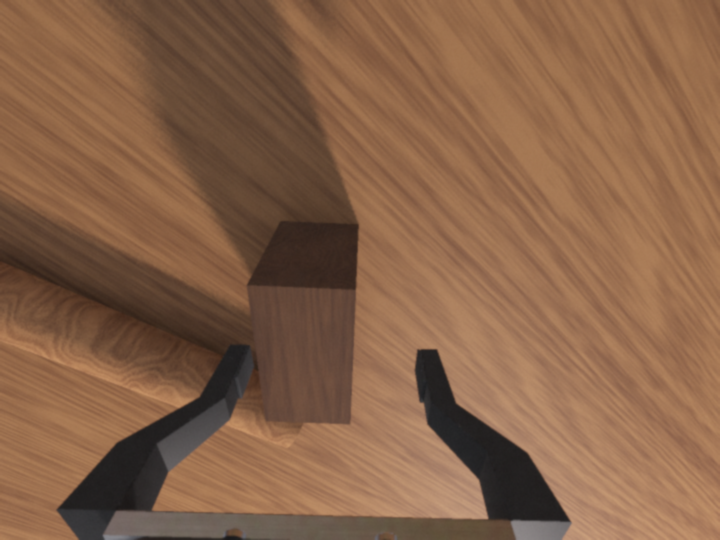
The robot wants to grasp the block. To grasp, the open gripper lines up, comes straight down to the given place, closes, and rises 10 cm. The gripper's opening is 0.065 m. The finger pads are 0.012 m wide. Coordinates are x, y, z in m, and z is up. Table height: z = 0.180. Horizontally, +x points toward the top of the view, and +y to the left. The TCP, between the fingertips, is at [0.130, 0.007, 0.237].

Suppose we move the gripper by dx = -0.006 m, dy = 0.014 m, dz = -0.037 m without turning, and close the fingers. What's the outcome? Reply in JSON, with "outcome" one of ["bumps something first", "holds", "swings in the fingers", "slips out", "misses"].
{"outcome": "holds"}

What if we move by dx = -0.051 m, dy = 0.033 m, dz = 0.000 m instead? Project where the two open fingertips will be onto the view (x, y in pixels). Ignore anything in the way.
[197, 435] and [336, 439]
